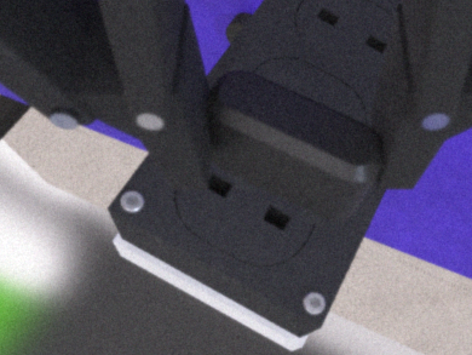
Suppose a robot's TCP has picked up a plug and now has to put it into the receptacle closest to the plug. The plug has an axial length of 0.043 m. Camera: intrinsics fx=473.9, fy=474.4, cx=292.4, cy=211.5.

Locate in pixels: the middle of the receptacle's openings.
(247, 201)
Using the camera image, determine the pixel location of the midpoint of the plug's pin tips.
(279, 201)
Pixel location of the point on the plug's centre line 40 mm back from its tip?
(296, 125)
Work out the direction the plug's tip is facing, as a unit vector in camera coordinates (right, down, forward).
[-0.12, 0.40, 0.91]
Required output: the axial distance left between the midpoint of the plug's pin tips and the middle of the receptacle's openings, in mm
15.8 mm
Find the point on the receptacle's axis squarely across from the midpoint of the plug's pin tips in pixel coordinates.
(253, 182)
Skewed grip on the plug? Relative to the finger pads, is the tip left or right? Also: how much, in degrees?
Left, 7.1°
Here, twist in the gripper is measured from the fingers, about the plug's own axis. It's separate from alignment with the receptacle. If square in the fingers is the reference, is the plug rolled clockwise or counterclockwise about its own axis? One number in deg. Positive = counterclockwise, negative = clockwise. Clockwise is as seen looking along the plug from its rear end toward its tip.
-24.9
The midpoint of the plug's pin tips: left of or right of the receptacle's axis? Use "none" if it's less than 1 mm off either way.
Right
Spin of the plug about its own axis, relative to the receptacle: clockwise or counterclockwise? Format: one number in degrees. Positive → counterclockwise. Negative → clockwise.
1.7
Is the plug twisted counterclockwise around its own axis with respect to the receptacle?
Yes
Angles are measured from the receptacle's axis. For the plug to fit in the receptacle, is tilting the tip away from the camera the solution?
Yes
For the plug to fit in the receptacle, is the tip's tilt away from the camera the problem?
No
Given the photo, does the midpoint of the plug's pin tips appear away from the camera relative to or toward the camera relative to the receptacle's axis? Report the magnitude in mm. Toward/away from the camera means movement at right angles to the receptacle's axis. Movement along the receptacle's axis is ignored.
Toward, 3.0 mm
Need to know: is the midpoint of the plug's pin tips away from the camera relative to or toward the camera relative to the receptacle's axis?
Toward
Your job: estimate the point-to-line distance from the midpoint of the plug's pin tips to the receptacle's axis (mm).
9.7 mm
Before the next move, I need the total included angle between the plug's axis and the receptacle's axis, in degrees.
5.2°
